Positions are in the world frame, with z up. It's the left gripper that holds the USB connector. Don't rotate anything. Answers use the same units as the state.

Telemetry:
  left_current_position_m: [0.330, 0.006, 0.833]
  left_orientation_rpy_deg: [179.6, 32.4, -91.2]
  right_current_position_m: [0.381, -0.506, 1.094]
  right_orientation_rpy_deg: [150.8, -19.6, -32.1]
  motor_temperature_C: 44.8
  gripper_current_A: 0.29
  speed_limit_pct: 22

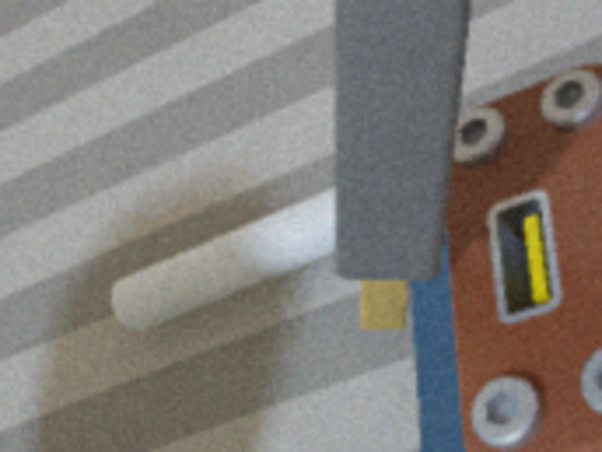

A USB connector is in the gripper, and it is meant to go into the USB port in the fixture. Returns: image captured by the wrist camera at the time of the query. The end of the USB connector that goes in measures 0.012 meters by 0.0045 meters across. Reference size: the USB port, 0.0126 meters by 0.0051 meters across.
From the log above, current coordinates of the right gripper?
[0.381, -0.506, 1.094]
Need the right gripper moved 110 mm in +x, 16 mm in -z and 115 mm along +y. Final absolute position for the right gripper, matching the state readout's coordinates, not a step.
[0.491, -0.391, 1.078]
